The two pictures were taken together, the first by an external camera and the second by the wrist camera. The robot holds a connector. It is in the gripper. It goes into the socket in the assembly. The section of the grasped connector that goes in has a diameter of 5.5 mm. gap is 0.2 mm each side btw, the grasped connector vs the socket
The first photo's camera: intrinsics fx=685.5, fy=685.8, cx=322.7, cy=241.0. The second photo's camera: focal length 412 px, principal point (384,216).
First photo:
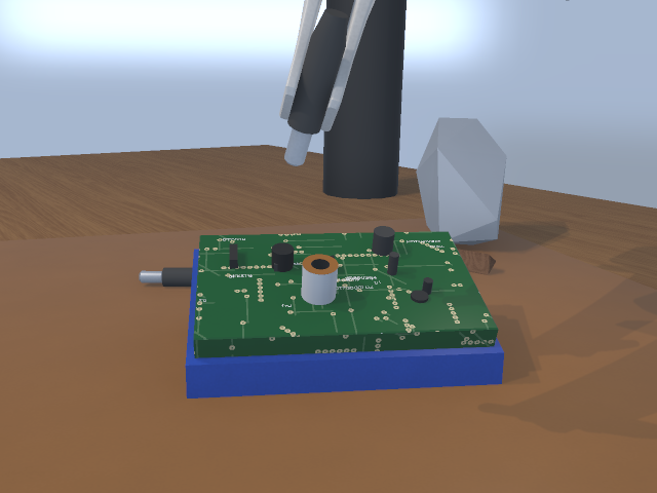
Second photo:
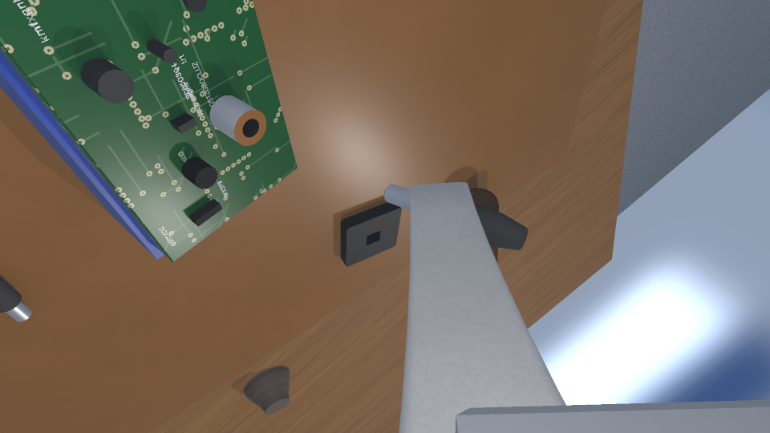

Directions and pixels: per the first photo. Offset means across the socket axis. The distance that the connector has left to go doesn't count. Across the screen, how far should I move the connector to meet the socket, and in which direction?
9 mm to the right

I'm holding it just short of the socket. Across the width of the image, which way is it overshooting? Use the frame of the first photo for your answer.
To the left.

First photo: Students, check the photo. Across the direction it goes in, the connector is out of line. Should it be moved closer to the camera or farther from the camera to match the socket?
Farther

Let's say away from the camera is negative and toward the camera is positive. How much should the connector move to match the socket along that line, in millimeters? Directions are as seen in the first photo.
-14 mm

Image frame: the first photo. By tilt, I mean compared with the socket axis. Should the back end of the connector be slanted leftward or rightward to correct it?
It should be slanted leftward.
